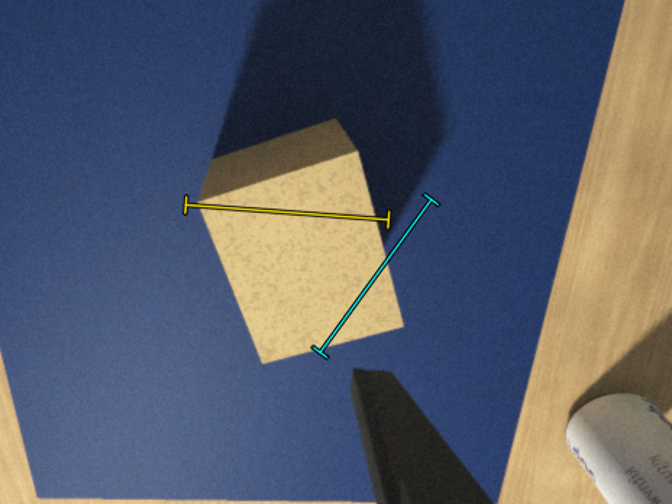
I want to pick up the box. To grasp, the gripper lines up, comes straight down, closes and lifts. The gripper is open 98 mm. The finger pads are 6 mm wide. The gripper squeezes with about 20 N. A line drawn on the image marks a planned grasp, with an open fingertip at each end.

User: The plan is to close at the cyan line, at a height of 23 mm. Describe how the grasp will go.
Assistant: It slips out as the fingers close.
